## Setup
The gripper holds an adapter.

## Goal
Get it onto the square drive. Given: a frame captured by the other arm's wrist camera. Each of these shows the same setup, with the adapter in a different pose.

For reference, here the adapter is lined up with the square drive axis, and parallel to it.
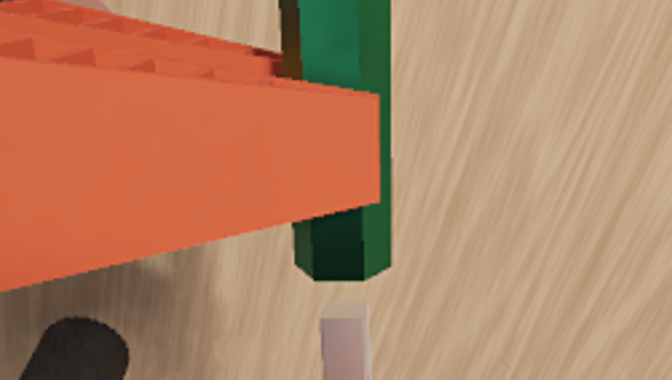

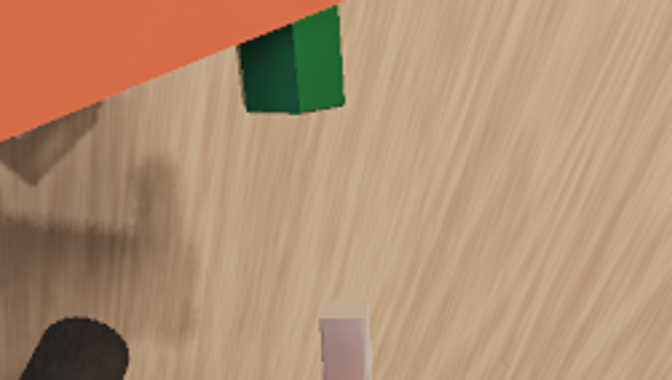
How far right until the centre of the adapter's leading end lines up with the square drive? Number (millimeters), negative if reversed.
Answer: 5.5
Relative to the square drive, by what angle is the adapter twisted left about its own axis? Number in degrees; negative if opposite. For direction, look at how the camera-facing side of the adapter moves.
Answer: 14
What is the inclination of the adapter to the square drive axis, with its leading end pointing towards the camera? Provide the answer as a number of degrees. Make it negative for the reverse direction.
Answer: 0

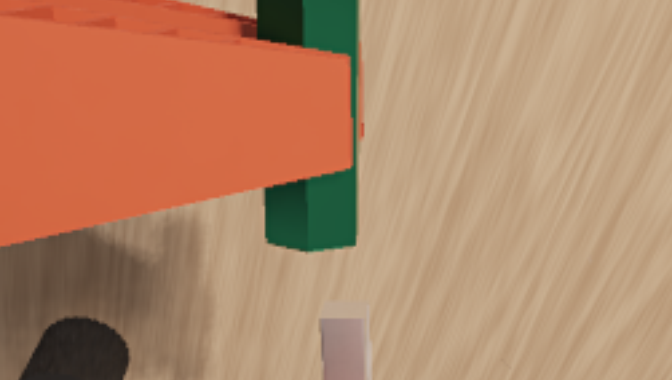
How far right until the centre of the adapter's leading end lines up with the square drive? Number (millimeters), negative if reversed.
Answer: 3.8
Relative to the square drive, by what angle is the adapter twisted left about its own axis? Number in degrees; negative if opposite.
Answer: 28
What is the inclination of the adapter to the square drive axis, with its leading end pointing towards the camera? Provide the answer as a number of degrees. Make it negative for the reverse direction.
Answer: 2

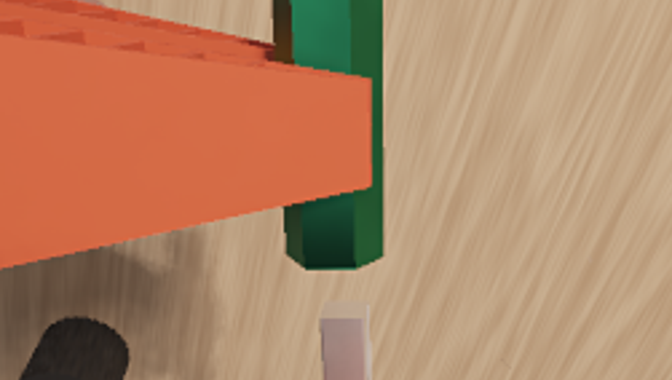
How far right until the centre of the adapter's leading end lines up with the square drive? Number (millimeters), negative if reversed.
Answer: 1.1
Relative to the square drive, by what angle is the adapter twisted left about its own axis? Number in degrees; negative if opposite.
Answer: 0
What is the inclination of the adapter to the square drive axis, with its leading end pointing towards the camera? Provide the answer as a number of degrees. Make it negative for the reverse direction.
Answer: 2

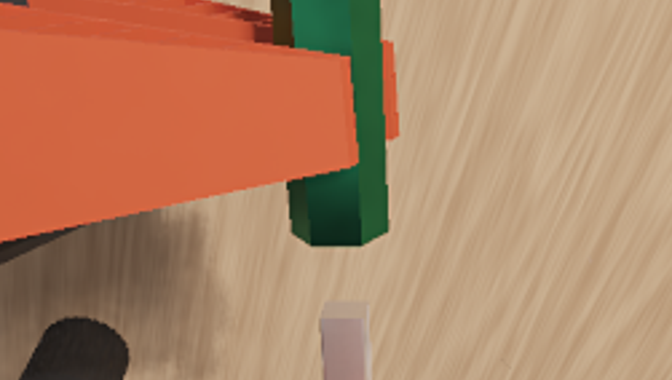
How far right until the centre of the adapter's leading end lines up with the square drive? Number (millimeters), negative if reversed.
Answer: 0.3
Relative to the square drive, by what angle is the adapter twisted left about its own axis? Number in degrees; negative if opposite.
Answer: -2
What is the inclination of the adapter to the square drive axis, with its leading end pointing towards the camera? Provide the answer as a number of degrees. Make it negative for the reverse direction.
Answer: 0

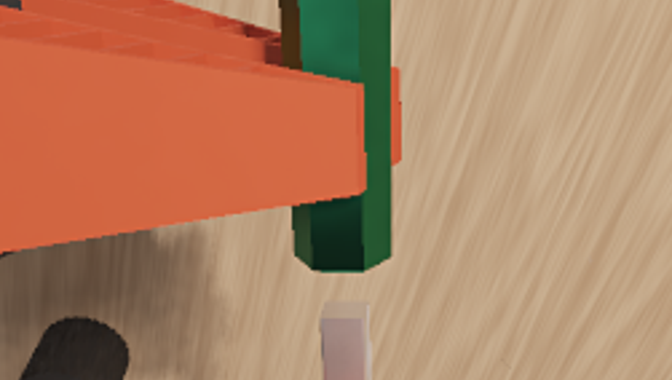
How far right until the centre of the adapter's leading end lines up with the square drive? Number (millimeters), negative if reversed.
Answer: 0.0
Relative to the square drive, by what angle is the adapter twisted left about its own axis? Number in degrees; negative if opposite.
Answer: 0
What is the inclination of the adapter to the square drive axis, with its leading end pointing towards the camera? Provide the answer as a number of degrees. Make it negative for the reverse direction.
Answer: 0
